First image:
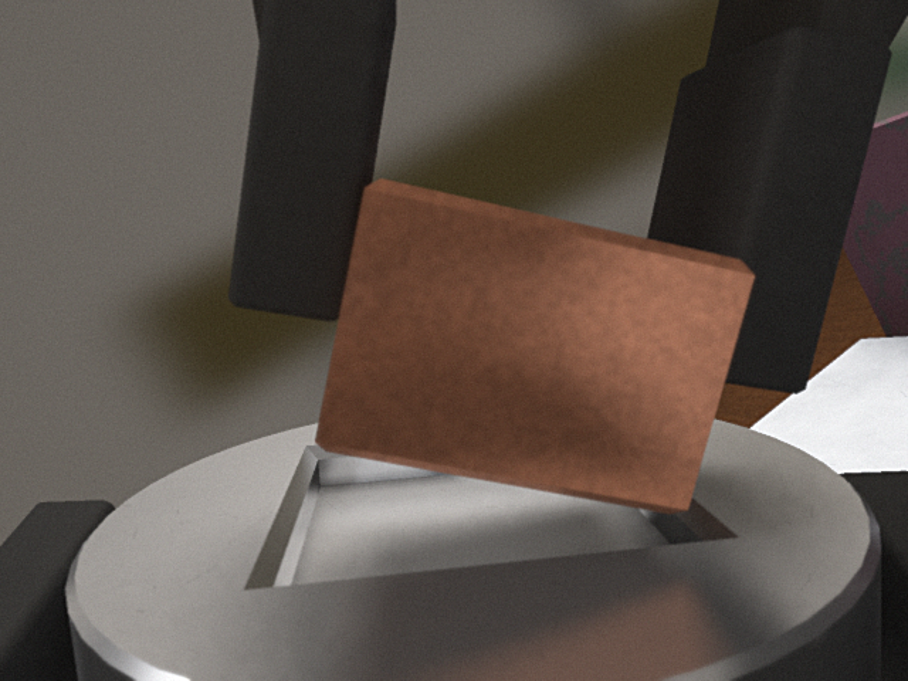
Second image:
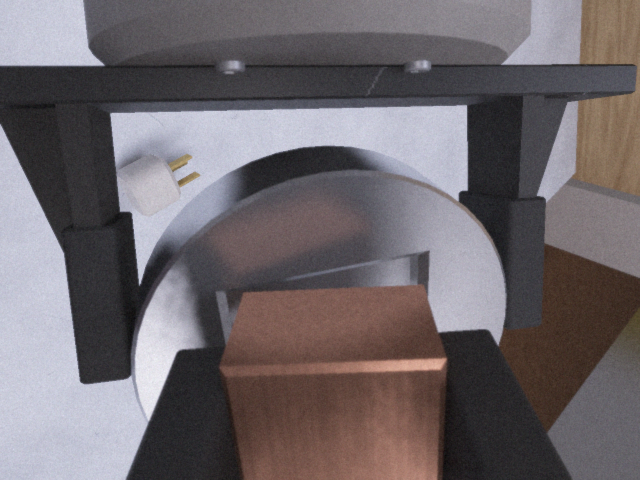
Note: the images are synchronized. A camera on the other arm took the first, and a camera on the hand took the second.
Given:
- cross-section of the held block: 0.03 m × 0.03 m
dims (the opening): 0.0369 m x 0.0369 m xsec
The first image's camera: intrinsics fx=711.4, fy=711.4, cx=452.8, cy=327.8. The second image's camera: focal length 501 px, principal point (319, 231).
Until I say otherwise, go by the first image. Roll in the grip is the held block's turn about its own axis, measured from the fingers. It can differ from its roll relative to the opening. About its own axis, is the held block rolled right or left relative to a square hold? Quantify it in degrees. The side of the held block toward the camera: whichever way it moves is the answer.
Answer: 0°
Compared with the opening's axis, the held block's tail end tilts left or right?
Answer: right
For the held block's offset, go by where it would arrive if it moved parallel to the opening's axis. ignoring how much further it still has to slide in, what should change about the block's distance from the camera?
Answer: make it farther
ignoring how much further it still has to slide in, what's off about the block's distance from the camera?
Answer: it's too close
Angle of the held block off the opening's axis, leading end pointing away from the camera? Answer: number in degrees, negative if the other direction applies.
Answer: 2
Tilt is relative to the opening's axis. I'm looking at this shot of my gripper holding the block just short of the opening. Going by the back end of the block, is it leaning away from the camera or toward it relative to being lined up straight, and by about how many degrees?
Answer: Toward the camera, 2°
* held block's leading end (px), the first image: (481, 428)
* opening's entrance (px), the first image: (471, 480)
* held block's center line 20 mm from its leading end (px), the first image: (528, 228)
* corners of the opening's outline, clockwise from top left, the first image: (316, 448), (591, 422), (712, 531), (267, 578)
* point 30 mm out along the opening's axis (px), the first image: (451, 198)
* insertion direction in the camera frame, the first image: [0.07, 0.99, 0.12]
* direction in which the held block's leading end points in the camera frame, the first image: [-0.21, 0.96, 0.15]
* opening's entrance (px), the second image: (333, 356)
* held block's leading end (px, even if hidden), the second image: (337, 358)
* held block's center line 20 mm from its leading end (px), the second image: (337, 446)
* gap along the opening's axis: 7.2 mm
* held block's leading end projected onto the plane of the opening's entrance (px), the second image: (327, 334)
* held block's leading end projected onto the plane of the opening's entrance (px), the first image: (486, 499)
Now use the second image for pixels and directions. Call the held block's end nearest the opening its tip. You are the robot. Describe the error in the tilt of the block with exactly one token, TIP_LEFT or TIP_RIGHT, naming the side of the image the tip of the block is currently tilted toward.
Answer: TIP_RIGHT
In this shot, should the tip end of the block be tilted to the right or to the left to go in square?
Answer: It should be tilted to the left.
